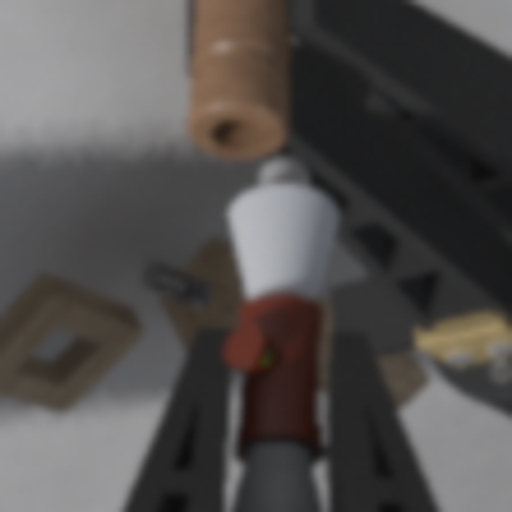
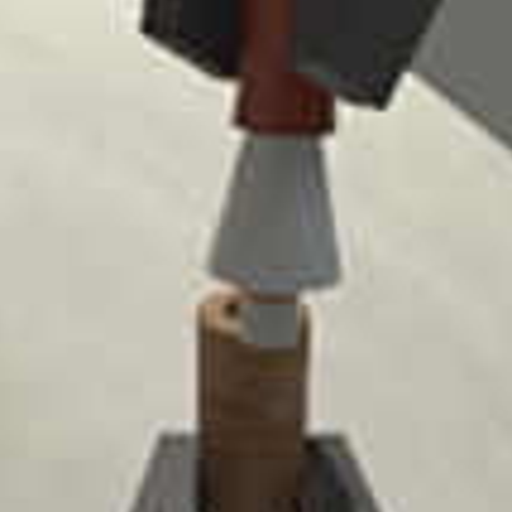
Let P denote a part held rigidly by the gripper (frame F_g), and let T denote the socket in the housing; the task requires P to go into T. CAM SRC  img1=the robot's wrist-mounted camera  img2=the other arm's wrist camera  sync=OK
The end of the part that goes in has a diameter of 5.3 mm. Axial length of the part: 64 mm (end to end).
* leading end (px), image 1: (284, 172)
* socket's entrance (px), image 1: (237, 134)
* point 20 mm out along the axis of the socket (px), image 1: (229, 300)
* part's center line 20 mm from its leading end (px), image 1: (281, 326)
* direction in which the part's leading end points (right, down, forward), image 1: [0.03, -0.80, 0.59]
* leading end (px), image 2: (267, 337)
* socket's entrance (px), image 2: (253, 309)
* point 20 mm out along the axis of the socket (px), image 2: (257, 100)
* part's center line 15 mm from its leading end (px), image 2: (280, 169)
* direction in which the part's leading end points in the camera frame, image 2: [-0.06, 0.94, 0.34]
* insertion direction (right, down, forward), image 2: [0.00, 0.91, 0.42]
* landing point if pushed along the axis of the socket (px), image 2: (266, 347)
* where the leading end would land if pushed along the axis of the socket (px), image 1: (284, 164)
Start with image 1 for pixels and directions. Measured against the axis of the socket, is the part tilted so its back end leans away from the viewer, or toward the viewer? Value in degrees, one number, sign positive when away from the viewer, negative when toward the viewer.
-6
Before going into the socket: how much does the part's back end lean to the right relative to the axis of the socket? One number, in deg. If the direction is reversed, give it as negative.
0
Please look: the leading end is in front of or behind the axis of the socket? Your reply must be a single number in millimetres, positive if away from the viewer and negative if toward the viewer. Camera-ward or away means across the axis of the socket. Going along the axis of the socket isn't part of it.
5.9
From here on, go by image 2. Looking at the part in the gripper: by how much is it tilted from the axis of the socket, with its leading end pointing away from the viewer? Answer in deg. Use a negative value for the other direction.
-5
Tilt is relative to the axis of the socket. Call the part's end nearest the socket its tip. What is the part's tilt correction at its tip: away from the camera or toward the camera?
The tip needs 5° away from the camera.
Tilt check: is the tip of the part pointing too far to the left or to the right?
left
